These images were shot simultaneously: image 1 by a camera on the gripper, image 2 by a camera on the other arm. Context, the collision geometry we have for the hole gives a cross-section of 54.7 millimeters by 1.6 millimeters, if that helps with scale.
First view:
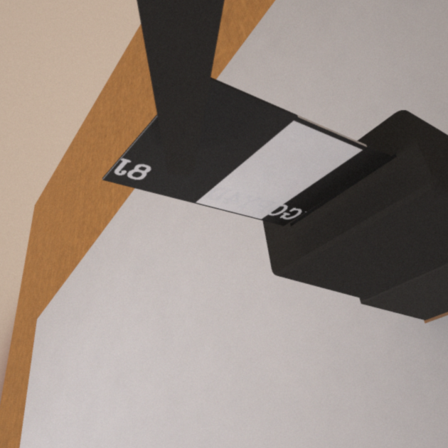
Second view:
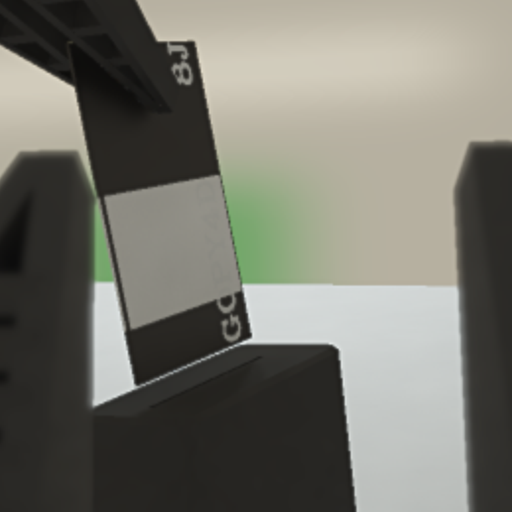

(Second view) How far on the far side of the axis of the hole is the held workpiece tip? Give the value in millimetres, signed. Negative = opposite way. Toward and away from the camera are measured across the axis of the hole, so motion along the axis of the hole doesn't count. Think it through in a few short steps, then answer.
The second view: tip at (198, 360), hole at (211, 379)
The first view: tip at (332, 194), hole at (338, 193)
Let g be the gap along the axis, d the offset away from the second view's camera, and s the offset to the right in the second view
s ≈ -2.9 mm
In the second view it looks 5.4 mm out along the axis: 0.98 g + 0.22 d = 5.4
In the first view it looks 1.2 mm across the axis (down is positive): 1.0 d - 0.1 s = 1.2
Solving: g = 5.3 mm, d = 0.9 mm
Answer: 0.9
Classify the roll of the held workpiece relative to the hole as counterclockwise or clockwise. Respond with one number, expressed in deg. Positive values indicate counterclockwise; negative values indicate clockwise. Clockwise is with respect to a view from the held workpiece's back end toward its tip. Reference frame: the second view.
-1
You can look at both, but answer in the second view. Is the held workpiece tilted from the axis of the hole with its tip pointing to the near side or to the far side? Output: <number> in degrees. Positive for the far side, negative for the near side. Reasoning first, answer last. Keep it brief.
If it were straight, the held workpiece would be seen about 79° from end-on
It's seen about 81° from end-on
Its back end leans 81 - 79 = 2° to the far side, so its tip points to the near side
Answer: -2
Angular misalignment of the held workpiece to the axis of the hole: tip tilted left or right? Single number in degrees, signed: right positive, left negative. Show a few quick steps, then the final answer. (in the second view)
Tip at (198, 360)
50 mm back along its center line: (161, 176)
If it were straight, that would be at (175, 174)
The difference has a component of 13.4 px left
At about 3.8 px/mm, that's 13.4 / 3.8 = 3.5 mm
Its back end leans asin(3.5 / 50) = 4° that way, so its tip points right
Answer: 4
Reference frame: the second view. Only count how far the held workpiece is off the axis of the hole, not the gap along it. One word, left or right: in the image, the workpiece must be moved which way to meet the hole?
right
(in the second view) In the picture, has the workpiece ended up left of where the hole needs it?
Yes
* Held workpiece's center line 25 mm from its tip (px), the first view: (287, 179)
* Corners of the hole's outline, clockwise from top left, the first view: (291, 222), (393, 154), (395, 157), (291, 225)
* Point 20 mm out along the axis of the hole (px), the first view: (302, 178)
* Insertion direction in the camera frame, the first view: [0.83, 0.27, 0.48]
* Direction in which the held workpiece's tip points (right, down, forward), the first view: [0.82, 0.21, 0.53]
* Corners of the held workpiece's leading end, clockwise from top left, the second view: (138, 385), (247, 339), (249, 339), (141, 385)
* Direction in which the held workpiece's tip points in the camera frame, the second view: [0.19, 0.98, 0.08]
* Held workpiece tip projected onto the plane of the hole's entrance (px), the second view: (200, 380)
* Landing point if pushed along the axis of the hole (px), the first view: (341, 198)
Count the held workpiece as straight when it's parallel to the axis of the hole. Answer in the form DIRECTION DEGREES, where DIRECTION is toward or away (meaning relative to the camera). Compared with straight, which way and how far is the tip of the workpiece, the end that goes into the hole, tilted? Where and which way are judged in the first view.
away 4
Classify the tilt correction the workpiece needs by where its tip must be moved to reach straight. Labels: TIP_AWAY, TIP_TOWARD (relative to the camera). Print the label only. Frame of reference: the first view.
TIP_TOWARD
